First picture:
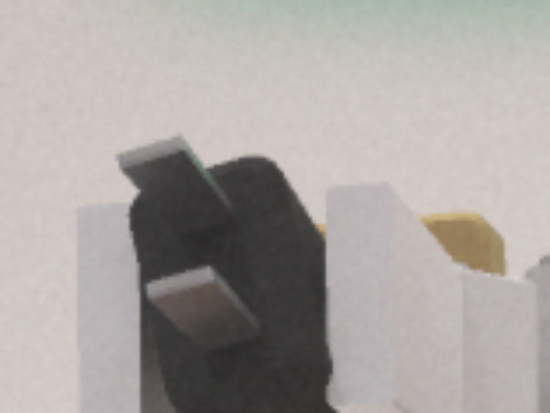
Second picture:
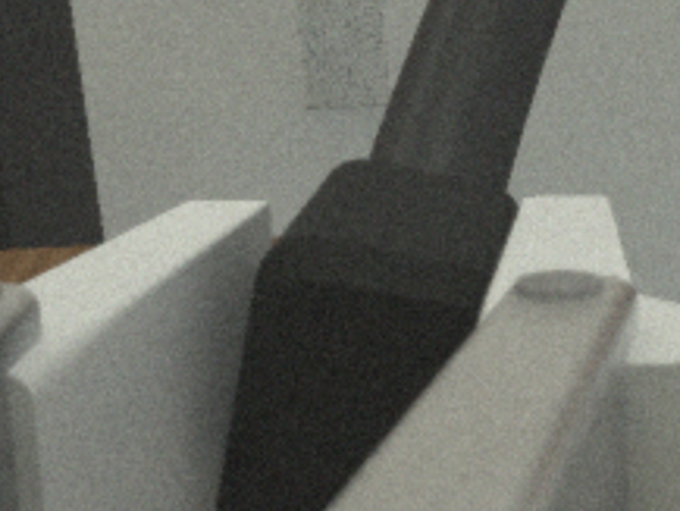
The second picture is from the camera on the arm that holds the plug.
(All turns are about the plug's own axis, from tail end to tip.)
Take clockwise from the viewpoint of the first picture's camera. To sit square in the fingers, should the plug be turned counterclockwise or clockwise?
clockwise
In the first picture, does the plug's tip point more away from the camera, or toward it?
toward
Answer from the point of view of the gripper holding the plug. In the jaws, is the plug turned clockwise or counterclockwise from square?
clockwise
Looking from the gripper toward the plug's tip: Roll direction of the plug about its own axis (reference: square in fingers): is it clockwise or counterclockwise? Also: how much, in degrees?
clockwise, 13 degrees
